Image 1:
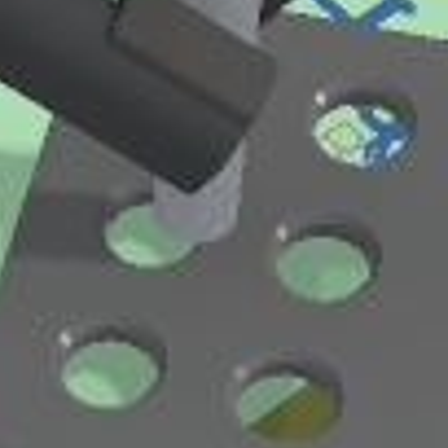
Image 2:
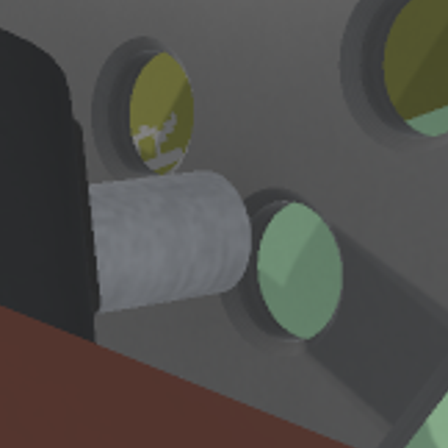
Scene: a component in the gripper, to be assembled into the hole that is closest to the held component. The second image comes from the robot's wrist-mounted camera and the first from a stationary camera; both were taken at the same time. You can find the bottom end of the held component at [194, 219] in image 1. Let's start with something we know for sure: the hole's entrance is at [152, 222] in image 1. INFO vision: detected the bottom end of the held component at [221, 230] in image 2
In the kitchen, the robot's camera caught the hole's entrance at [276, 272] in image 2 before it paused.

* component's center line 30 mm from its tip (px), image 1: [212, 31]
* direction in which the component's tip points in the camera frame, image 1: [-0.04, 0.59, 0.80]
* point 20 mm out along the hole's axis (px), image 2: [87, 286]
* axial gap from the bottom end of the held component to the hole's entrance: 2 mm

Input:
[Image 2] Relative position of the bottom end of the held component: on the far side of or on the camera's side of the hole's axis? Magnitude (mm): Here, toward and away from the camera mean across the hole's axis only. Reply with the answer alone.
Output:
far side, 4 mm

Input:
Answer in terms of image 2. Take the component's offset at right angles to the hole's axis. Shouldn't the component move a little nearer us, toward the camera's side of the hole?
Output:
Yes
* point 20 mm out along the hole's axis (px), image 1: [152, 115]
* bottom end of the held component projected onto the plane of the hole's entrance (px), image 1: [193, 231]

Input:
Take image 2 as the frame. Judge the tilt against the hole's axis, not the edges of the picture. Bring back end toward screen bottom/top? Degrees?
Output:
Toward screen top, 4°

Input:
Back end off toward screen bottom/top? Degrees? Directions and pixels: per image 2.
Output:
Toward screen bottom, 4°
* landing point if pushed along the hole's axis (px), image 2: [241, 229]
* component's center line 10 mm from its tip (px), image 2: [122, 244]

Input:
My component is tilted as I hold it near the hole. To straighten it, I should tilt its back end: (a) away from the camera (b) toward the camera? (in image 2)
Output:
b

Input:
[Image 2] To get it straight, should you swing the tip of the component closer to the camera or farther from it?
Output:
farther
